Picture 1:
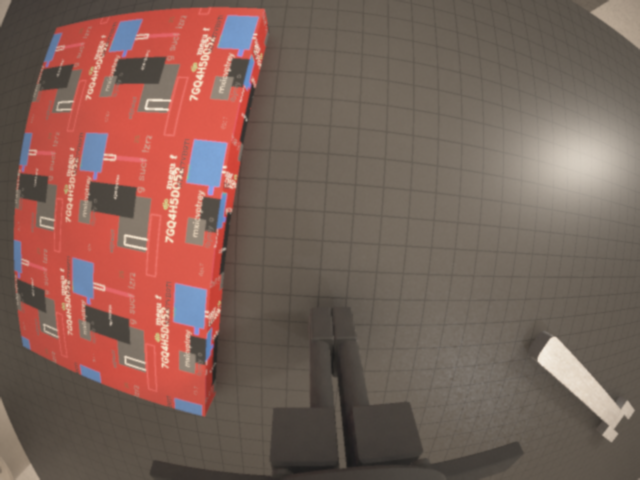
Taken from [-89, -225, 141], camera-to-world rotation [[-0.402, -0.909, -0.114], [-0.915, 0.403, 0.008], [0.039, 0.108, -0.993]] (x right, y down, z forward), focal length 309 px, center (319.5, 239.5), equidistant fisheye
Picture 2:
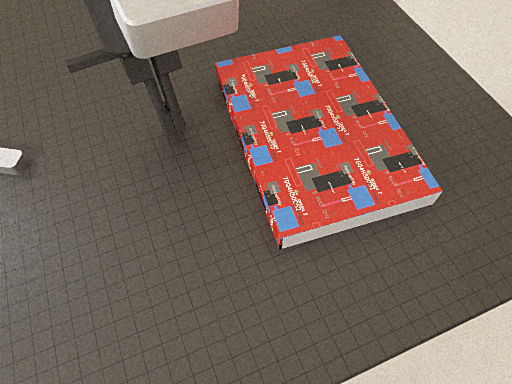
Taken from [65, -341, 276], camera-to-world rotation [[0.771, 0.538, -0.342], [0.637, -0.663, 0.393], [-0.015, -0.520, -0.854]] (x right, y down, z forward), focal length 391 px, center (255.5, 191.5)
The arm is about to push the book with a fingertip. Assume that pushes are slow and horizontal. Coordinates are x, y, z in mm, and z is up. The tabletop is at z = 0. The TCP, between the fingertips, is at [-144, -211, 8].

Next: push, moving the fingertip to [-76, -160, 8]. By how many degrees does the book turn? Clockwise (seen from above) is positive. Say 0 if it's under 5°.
0
